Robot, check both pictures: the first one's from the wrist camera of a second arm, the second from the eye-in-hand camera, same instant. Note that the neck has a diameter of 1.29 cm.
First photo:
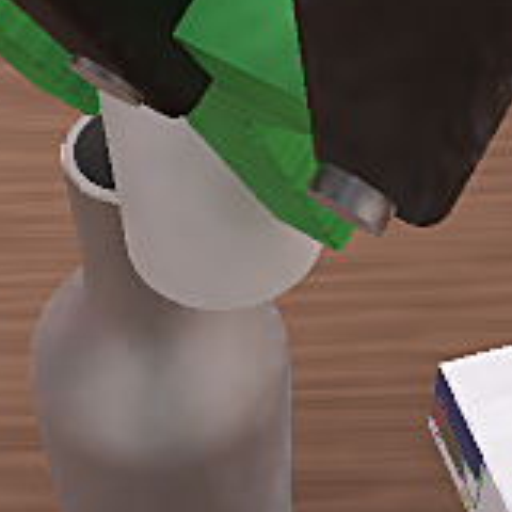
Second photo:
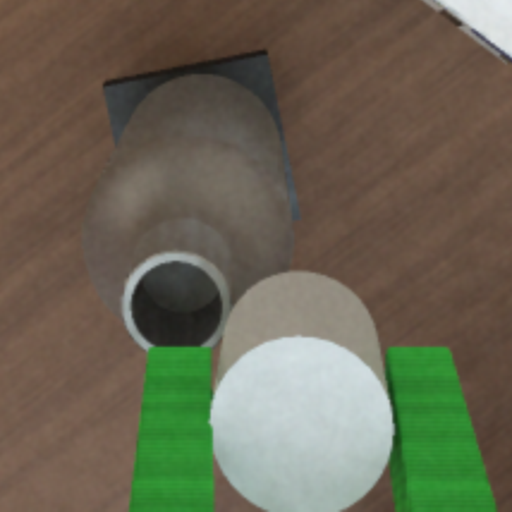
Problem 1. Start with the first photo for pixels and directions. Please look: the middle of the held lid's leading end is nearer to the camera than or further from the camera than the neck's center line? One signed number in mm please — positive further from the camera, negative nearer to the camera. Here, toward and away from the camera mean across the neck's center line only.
-12.4
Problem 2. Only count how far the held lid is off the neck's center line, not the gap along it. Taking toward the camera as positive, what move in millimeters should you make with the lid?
-12.4 mm
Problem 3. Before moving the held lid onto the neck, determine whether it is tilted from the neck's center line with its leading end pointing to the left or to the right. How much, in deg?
right, 1 degree
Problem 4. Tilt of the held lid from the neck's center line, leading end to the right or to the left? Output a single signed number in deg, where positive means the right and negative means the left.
1
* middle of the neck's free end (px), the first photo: (129,147)
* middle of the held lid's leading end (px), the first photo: (225,231)
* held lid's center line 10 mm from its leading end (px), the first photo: (216,156)
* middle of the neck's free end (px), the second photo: (176,306)
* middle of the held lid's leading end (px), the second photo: (300,347)
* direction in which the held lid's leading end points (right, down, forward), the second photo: [0.09, -0.02, 1.00]
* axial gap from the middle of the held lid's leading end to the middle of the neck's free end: 1.7 mm
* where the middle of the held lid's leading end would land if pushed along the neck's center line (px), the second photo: (299,343)
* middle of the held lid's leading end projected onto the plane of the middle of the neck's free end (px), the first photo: (226,243)
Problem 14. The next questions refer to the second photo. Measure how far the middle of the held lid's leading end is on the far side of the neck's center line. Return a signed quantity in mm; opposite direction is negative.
3.9
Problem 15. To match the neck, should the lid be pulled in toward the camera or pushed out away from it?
Pulled in
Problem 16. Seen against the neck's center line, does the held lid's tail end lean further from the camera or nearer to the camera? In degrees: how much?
0 degrees
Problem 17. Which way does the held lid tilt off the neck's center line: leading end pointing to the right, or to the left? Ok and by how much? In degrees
right, 2 degrees
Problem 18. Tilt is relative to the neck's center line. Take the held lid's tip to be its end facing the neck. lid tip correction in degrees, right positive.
-2
